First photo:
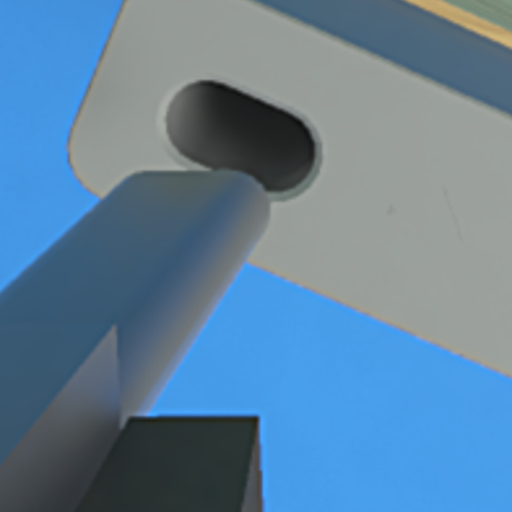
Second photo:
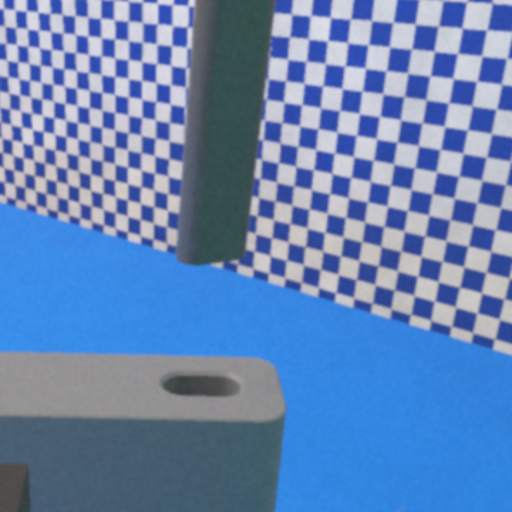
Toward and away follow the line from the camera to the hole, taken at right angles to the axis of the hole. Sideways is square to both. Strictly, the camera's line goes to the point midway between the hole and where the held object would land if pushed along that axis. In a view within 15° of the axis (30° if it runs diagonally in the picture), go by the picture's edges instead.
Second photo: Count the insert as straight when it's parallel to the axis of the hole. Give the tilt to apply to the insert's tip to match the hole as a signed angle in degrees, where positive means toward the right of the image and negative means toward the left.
+2°

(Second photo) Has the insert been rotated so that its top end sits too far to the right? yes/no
yes

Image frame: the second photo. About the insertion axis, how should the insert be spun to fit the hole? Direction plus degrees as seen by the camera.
CW 25°

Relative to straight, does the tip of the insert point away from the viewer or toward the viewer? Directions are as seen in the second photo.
away
